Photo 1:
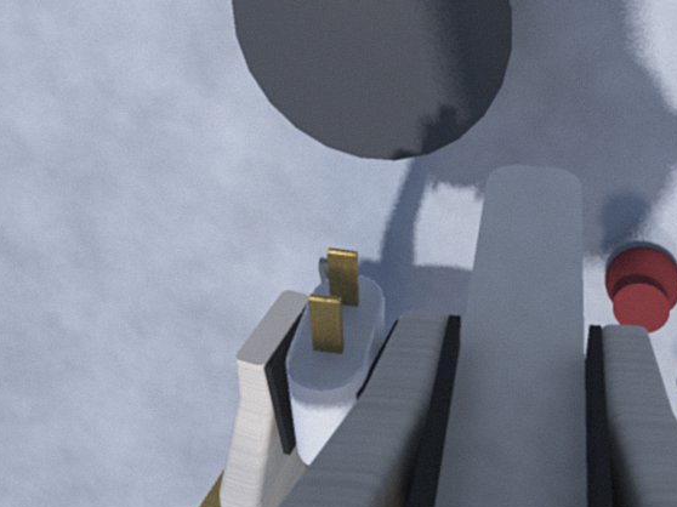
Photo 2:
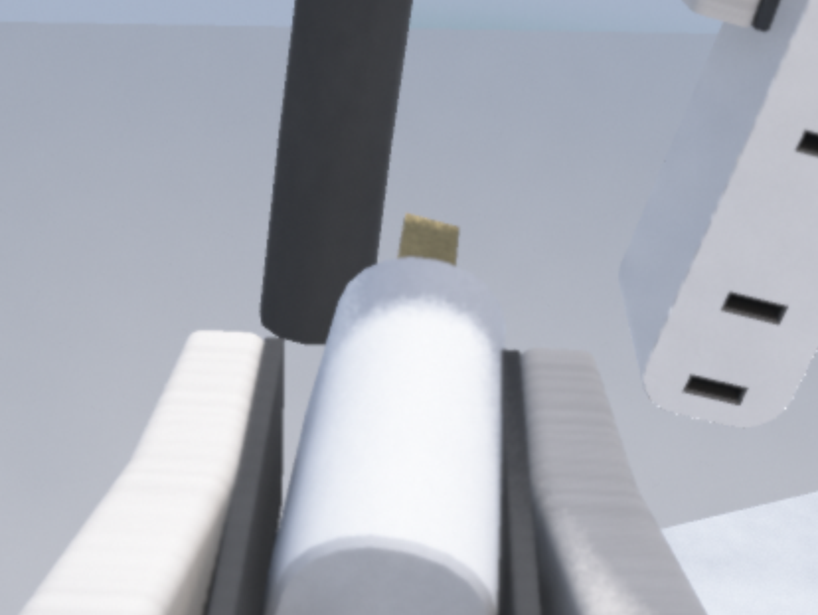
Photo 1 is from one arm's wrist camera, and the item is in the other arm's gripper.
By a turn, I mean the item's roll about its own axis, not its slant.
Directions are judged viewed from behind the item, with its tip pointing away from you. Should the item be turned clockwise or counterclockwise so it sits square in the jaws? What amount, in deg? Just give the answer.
counterclockwise, 12°
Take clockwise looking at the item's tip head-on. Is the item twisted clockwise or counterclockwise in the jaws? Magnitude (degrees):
counterclockwise, 12°
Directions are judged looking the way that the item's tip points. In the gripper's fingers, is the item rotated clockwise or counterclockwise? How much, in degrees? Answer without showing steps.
clockwise, 12°
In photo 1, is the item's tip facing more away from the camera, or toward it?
toward
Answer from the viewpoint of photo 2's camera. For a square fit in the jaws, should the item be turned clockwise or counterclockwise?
counterclockwise
